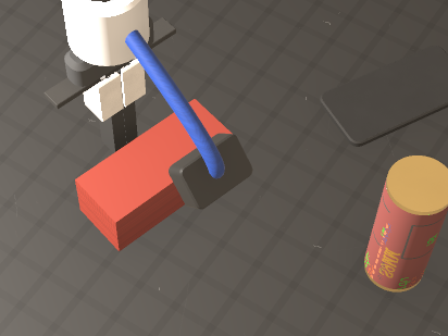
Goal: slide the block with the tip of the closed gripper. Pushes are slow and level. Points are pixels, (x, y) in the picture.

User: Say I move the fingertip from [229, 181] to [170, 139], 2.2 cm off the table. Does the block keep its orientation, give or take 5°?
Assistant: No
